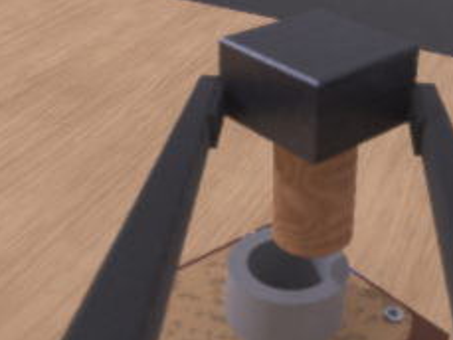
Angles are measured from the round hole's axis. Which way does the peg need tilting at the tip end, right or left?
Left
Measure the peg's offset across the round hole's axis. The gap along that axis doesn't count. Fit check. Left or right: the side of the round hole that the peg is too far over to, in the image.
Right
